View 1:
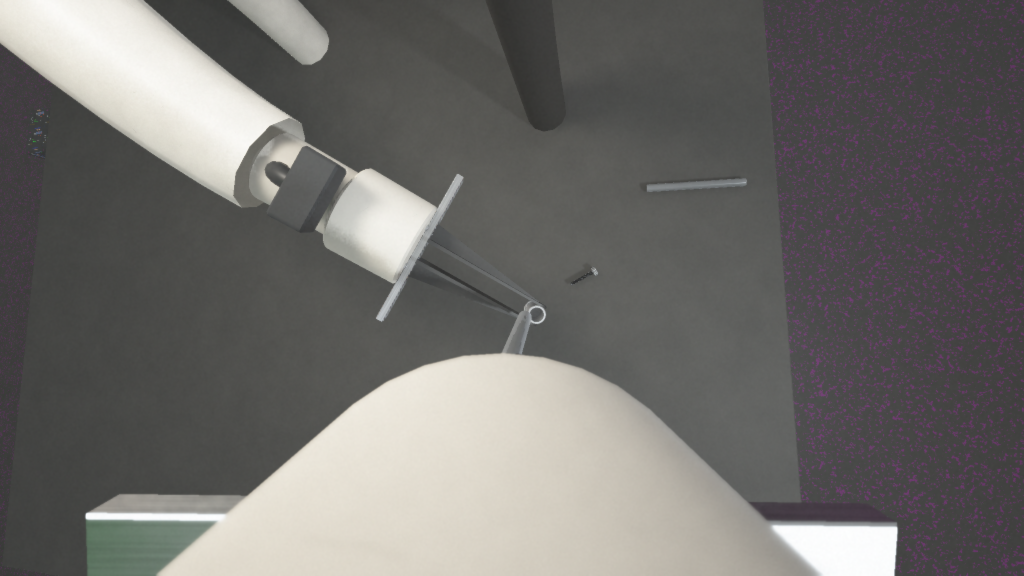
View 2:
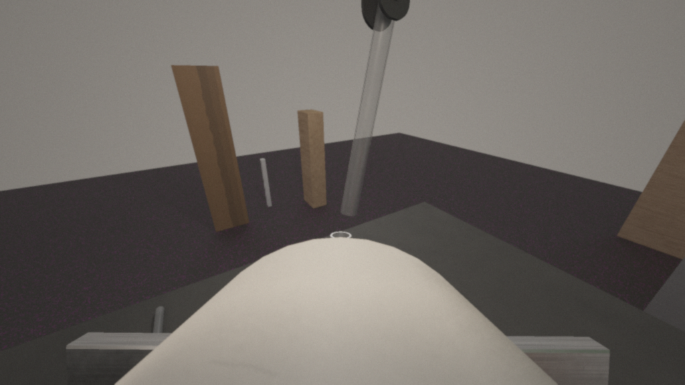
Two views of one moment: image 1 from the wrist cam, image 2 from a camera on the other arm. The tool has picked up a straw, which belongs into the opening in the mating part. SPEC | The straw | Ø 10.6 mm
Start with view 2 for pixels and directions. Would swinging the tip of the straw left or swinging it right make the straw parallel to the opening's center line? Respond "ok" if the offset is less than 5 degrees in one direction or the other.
Right
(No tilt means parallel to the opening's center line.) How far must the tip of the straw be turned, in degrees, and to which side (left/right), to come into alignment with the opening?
9 degrees, right
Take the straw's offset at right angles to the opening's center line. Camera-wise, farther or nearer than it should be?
Nearer
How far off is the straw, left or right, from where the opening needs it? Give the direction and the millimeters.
5 mm right
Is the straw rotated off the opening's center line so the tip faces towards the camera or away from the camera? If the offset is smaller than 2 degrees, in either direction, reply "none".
Away
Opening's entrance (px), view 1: (536, 314)
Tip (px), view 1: (524, 317)
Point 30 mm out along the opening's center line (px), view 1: (540, 320)
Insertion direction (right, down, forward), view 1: [-0.02, -0.06, 1.00]
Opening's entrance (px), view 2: (340, 235)
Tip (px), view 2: (348, 213)
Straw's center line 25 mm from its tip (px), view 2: (355, 175)
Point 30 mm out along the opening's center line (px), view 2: (341, 193)
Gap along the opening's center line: 19 mm
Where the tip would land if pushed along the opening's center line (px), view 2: (348, 240)
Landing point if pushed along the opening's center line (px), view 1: (523, 314)
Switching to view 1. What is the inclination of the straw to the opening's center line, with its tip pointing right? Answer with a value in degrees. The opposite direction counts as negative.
8
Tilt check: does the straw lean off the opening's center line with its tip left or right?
Right
